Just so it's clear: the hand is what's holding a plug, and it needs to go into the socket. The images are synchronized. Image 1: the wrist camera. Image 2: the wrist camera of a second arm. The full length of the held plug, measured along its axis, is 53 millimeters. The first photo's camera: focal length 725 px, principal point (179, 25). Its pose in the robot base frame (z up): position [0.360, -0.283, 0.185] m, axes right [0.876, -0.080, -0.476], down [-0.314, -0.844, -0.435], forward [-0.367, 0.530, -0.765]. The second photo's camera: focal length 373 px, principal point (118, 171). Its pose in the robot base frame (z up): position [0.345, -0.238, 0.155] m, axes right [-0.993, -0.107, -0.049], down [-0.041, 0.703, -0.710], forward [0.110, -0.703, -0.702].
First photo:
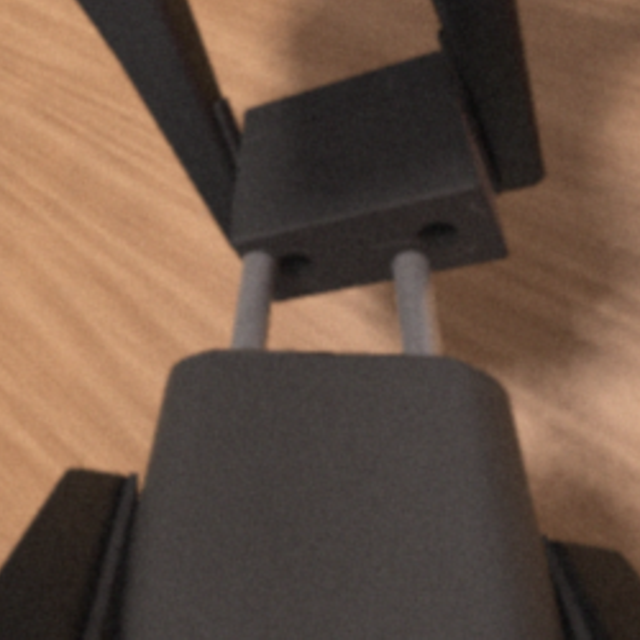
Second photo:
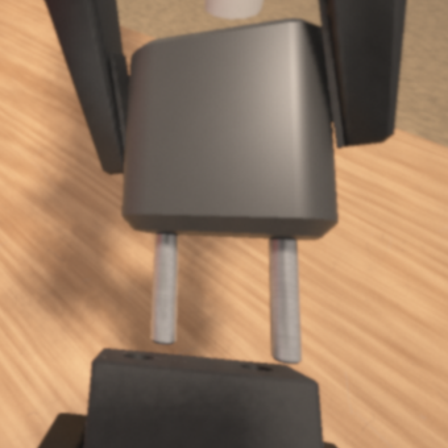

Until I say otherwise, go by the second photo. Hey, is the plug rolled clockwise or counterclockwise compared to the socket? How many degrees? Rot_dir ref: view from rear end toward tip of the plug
16 degrees clockwise
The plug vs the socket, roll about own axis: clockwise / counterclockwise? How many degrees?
16 degrees clockwise
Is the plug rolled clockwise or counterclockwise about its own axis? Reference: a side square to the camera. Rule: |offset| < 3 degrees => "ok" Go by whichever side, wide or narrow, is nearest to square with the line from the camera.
Clockwise
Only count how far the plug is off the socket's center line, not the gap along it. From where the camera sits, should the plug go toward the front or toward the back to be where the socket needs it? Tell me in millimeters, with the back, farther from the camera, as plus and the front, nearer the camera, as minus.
+1 mm
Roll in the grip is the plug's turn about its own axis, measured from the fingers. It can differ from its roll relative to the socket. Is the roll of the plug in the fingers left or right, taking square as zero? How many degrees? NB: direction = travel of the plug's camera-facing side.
11 degrees right
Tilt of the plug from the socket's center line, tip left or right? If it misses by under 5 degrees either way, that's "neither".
neither
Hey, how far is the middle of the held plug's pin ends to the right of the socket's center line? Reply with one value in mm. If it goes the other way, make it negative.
4
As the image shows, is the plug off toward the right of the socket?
Yes
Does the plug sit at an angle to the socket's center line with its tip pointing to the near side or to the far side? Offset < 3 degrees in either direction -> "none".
Far side
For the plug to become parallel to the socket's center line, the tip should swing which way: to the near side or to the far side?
Near side
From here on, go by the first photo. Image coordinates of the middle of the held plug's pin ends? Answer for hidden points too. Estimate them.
(333, 261)
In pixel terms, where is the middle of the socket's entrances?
(364, 251)
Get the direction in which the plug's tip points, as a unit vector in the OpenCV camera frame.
[0.19, -0.47, 0.86]
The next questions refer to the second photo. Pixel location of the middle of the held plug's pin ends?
(221, 351)
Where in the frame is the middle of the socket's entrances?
(196, 362)
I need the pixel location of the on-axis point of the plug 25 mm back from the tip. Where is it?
(221, 196)
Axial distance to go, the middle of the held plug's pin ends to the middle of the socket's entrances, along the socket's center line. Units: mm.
2 mm
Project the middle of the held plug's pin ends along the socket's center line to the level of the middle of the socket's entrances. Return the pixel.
(221, 366)
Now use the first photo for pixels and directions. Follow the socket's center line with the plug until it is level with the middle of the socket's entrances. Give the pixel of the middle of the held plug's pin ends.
(332, 248)
